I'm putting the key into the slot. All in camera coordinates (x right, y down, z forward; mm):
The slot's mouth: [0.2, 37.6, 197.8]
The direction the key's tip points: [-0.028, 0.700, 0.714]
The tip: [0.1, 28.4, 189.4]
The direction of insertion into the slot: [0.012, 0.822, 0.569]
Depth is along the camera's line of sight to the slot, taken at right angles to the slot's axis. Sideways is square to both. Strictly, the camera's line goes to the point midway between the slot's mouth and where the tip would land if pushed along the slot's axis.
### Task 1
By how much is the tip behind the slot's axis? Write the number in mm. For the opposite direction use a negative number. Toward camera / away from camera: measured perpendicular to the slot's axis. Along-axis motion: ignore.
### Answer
-1.6

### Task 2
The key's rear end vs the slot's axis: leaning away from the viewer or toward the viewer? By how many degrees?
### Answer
Toward, 11 degrees

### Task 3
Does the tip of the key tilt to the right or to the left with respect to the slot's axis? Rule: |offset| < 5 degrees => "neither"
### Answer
neither
